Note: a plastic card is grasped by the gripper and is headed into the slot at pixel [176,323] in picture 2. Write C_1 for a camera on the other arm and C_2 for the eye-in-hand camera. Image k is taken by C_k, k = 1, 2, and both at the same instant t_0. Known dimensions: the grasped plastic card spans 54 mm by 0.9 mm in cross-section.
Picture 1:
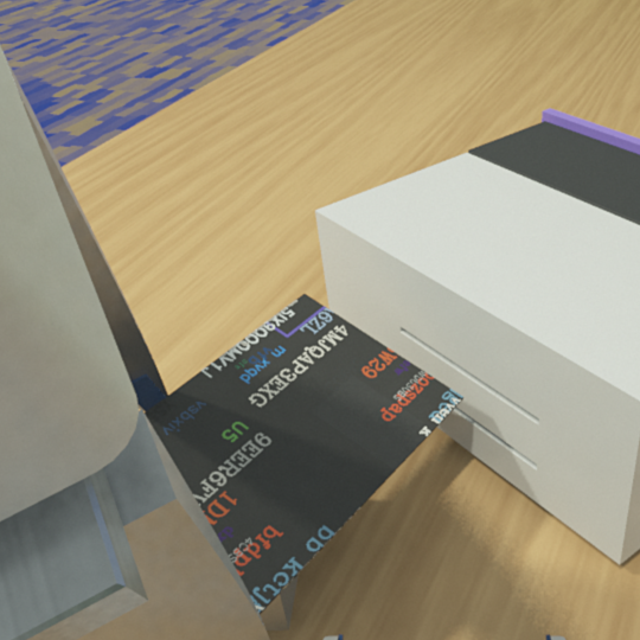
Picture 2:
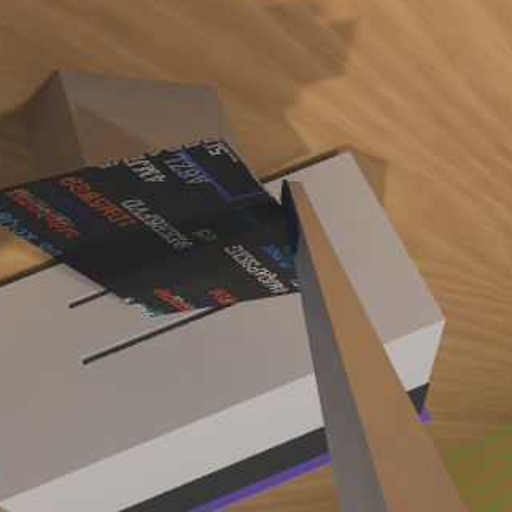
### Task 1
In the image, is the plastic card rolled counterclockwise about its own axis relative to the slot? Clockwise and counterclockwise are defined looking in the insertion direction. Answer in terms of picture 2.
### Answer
no
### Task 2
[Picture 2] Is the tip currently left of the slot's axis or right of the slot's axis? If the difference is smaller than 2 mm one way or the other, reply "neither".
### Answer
right
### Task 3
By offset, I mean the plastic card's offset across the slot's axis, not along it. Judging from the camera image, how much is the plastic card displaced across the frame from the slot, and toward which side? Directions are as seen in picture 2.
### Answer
19.4 mm toward the right
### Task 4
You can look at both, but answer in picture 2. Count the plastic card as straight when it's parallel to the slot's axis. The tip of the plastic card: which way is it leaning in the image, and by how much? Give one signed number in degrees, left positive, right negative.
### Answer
-15°
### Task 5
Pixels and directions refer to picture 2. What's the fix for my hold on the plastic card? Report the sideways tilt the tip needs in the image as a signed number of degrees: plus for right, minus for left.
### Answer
-15°
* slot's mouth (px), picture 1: [464, 372]
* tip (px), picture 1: [381, 344]
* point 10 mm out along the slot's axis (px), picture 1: [435, 388]
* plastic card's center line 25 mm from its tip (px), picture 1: [321, 397]
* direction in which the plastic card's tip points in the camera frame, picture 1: [0.56, -0.56, 0.61]
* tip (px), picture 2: [245, 299]
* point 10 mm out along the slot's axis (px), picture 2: [171, 311]
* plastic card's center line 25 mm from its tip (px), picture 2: [209, 270]
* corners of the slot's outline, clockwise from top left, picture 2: [84, 357], [265, 284], [268, 290], [85, 363]
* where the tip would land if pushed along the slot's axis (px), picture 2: [249, 315]
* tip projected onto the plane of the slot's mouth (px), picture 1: [417, 326]
